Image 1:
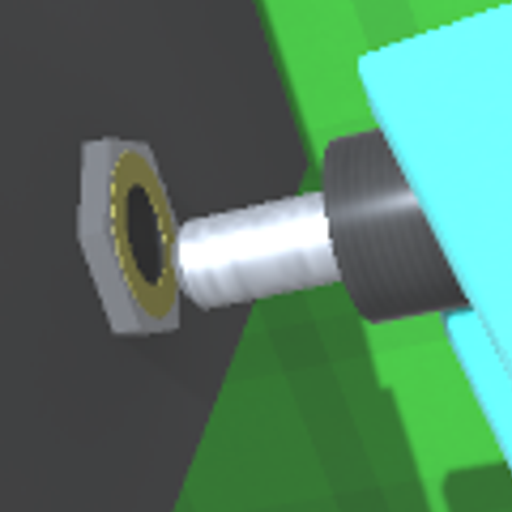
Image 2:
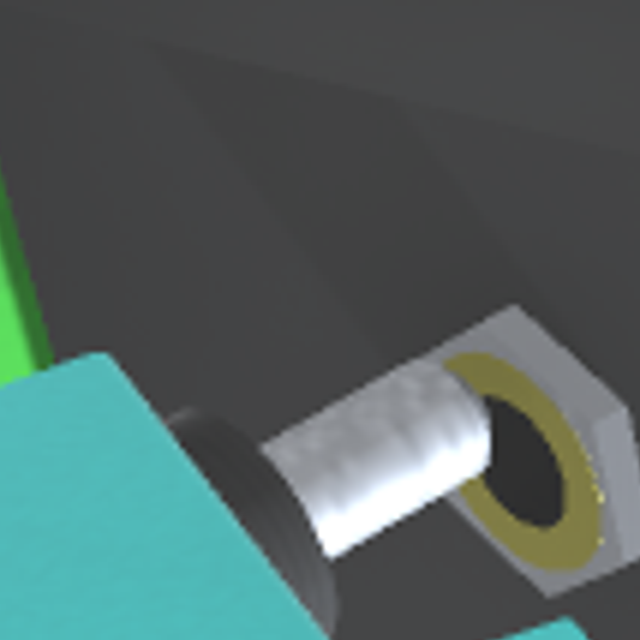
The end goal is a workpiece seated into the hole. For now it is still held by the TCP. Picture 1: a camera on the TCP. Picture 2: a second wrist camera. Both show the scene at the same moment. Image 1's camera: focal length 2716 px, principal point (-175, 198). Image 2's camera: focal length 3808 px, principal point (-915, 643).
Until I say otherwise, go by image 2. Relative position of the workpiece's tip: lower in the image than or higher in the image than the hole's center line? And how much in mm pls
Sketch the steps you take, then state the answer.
Leading end at (459, 408), hole at (515, 462)
Gap along the axis ≈ 1.4 mm
Pushed straight in, it lands at (486, 393)
Its miss has a component of 74.0 px toward the top of the picture
Scale that way ≈ 23.86 px/mm
Offset = 74.0 / 23.86 = 3.1 mm
Final answer: higher, 3.1 mm
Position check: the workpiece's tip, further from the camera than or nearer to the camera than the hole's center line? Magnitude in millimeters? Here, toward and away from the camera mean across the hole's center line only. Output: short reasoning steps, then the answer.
Image 2: leading end at (459, 408), hole at (515, 462)
Image 1: leading end at (185, 267), hole at (144, 234)
Let g be the gap along the axis, d the offset away from image 2's camera, and s the offset downward in image 2
s ≈ -3.1 mm
In image 2 it looks 0.8 mm out along the axis: 0.87 g + 0.49 d + 0.01 s = 0.8
In image 1 it looks 2.4 mm across the axis (down is positive): -0.82 d - 0.57 s = 2.4
Solving: g = 1.4 mm, d = -0.8 mm
Final answer: nearer, 0.8 mm
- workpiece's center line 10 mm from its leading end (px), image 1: (340, 234)
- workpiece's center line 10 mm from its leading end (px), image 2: (265, 519)
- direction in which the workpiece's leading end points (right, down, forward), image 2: [0.87, -0.47, 0.16]
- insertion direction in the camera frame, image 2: [0.88, -0.44, 0.18]
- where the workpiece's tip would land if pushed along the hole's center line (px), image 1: (163, 271)
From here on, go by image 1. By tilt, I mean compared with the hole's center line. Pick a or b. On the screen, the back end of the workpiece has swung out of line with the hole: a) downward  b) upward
b
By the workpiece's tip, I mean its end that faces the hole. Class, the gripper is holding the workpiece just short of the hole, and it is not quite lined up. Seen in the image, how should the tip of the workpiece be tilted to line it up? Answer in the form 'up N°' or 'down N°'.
up 2°
